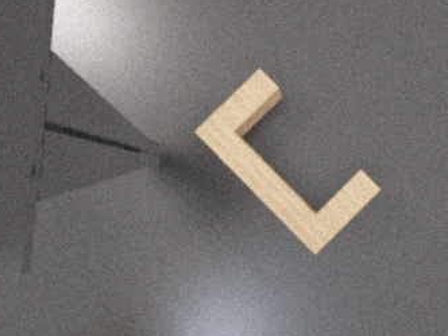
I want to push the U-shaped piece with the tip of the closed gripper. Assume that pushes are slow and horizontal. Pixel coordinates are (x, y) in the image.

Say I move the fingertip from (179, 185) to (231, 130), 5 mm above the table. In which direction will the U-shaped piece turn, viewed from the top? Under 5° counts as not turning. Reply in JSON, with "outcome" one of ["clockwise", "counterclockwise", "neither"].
{"outcome": "clockwise"}
